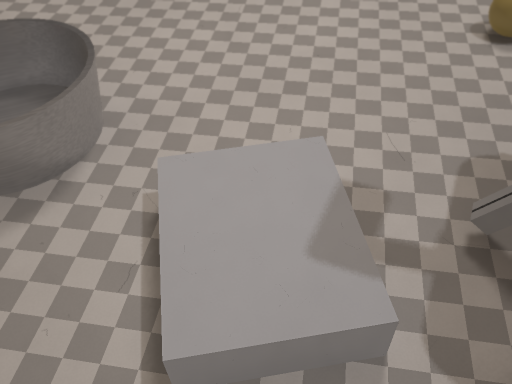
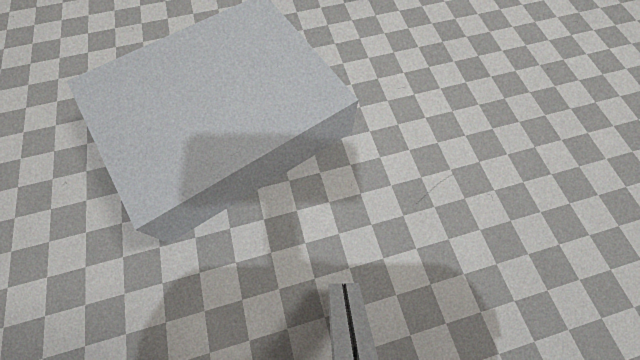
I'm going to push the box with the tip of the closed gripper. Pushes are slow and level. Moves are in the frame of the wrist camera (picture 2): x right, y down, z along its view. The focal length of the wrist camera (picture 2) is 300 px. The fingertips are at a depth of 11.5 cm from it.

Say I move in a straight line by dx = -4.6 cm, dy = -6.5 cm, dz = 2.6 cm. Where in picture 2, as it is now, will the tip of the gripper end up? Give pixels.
(241, 136)

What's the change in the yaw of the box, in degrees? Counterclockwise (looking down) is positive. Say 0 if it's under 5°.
0
